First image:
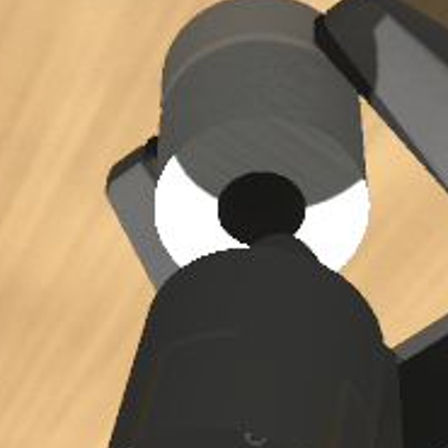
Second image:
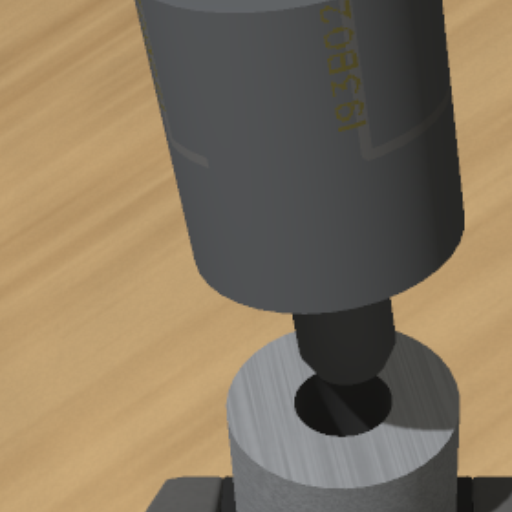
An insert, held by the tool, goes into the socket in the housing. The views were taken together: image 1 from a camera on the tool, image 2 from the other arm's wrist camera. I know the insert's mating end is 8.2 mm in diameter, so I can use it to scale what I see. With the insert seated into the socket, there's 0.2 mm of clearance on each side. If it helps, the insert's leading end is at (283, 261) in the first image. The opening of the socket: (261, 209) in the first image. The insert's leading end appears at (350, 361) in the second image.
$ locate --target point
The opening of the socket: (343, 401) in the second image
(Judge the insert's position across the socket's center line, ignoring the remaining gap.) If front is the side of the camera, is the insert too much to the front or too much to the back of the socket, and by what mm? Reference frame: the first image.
Too much to the back, 1.2 mm.
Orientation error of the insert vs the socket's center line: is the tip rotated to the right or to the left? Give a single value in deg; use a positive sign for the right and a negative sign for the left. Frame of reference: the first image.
+8
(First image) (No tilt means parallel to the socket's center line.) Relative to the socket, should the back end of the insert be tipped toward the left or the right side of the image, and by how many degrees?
Toward the right side, 8 degrees
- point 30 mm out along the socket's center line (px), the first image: (264, 409)
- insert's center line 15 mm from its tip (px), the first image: (261, 359)
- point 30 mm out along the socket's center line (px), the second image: (334, 117)
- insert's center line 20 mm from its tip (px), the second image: (316, 157)
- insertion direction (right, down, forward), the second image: [0.00, 0.75, 0.66]
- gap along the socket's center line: 6.8 mm
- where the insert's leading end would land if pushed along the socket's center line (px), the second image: (352, 418)
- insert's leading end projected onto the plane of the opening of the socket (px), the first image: (282, 219)
